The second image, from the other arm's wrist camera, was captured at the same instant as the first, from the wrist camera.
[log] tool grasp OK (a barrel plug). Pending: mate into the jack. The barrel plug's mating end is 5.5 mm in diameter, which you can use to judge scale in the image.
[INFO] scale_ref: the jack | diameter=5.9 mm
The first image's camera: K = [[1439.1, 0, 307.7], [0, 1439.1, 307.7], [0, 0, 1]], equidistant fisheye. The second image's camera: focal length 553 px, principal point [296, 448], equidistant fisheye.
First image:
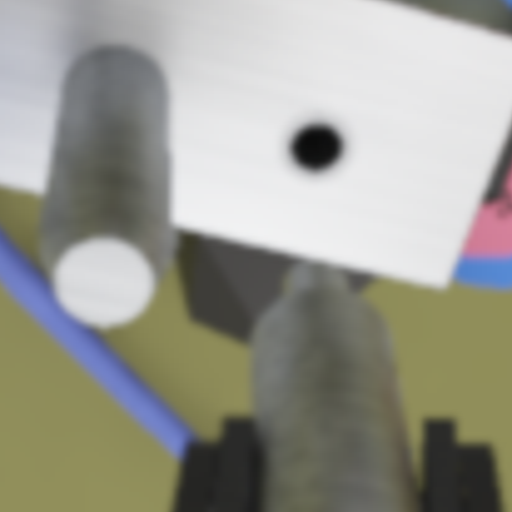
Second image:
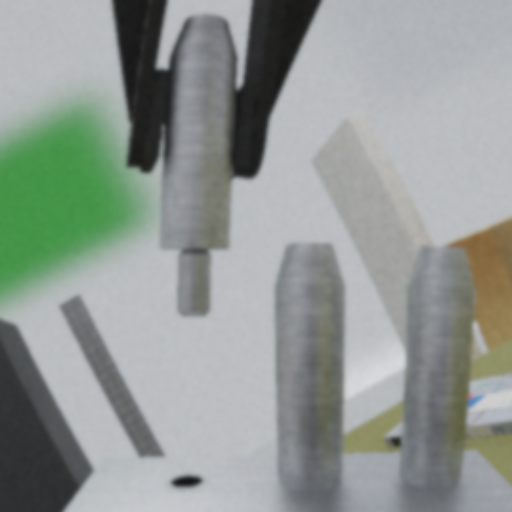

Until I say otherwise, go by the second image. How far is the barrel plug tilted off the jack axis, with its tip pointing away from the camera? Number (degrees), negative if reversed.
-1

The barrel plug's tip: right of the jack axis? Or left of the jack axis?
right

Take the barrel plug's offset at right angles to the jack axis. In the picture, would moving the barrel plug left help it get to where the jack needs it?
Yes

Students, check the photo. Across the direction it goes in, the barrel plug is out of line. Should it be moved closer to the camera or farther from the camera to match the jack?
Closer

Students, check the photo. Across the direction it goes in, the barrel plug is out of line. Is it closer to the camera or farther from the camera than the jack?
Farther

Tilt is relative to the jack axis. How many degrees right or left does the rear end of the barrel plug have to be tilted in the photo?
3° left.

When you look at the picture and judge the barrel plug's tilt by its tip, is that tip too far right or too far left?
The tip is too far left.

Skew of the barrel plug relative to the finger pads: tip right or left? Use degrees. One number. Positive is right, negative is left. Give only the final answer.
+4
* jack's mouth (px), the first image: [316, 147]
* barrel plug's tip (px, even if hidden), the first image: [314, 281]
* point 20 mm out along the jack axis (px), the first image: [339, 232]
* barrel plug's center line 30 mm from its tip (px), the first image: [335, 493]
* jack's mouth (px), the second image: [186, 481]
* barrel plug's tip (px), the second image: [193, 316]
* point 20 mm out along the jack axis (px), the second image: [178, 369]
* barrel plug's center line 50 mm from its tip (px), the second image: [206, 26]
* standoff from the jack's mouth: 28.4 mm
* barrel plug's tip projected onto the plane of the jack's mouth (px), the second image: [203, 478]
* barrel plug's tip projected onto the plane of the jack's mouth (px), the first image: [287, 152]

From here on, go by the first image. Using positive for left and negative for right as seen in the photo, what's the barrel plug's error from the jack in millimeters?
+3.1 mm

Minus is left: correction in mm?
3.1 mm
